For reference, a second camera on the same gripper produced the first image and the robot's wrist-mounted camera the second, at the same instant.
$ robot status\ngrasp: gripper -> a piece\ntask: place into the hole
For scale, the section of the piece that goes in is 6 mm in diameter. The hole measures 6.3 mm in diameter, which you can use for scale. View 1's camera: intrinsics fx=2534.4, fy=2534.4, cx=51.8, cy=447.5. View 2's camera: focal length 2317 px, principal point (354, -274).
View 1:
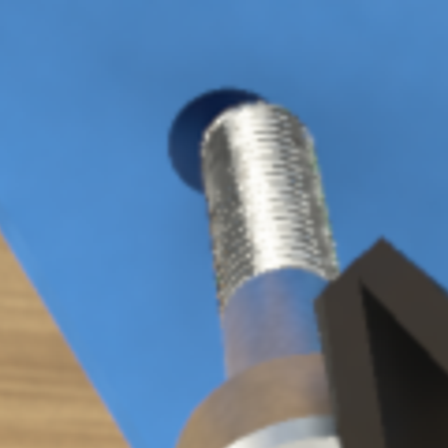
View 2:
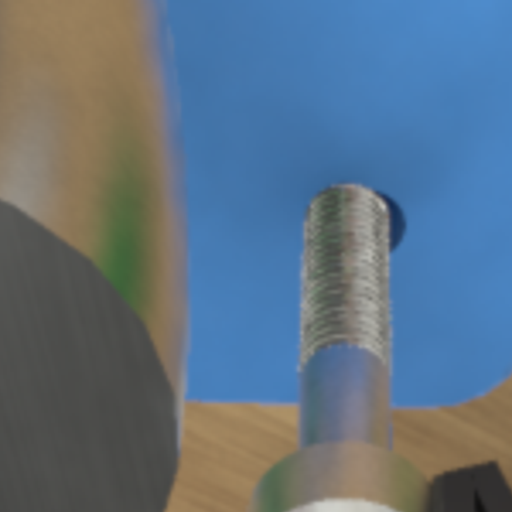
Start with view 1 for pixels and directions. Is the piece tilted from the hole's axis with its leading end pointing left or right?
Left
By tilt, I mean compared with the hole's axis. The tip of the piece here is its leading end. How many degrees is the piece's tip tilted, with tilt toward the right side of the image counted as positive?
-2°
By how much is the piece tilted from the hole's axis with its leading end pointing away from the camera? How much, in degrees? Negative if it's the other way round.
-1
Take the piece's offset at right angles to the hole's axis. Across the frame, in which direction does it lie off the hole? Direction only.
right
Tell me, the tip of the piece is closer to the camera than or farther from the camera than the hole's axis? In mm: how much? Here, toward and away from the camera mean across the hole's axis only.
0.4 mm farther
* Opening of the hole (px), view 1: (228, 144)
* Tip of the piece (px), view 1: (257, 152)
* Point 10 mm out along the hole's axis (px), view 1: (232, 230)
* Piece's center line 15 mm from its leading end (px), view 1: (279, 289)
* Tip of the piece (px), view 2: (346, 216)
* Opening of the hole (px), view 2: (361, 226)
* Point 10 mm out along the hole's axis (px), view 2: (366, 315)
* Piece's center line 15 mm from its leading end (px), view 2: (345, 348)
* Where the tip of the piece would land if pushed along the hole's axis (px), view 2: (345, 214)
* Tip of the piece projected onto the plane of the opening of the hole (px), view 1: (257, 150)
